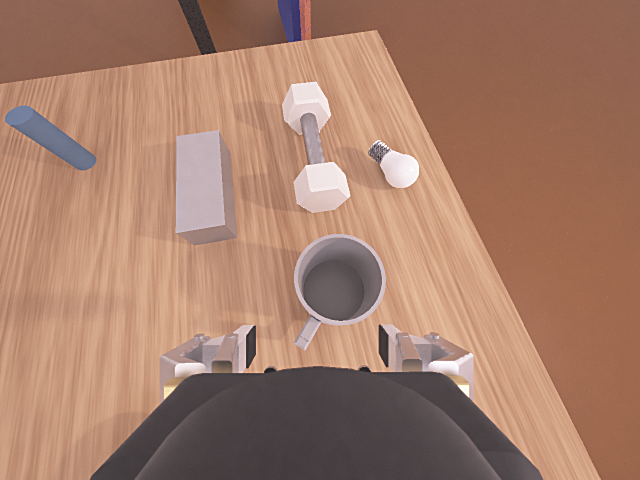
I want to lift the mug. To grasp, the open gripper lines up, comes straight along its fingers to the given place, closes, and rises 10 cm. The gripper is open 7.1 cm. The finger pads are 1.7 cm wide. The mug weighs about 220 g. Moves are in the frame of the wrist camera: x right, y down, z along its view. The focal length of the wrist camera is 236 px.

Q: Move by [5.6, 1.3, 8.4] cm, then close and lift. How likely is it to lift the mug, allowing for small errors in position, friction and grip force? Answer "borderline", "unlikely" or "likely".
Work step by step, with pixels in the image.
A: Open fingertips: [340, 315] and [415, 315]
Their height above the table: 6.5 cm
Way in: a finger hits the mug at [342, 324].
Answer: unlikely
